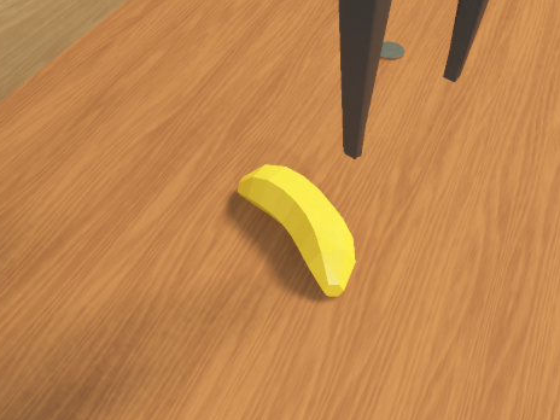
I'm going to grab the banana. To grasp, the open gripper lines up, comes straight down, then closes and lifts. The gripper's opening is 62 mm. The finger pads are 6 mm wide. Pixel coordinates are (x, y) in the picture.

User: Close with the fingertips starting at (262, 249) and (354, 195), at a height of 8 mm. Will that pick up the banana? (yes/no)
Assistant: yes
